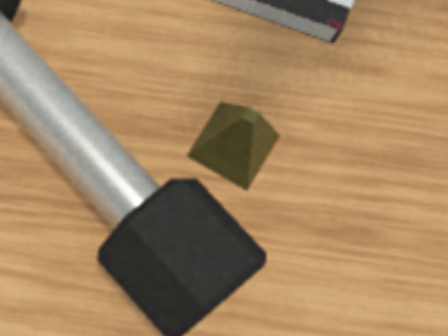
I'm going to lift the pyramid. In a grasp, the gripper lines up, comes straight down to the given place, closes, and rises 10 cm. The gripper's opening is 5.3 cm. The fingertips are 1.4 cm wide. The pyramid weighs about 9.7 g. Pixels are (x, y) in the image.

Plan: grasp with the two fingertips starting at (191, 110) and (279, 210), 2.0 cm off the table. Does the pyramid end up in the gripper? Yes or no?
No
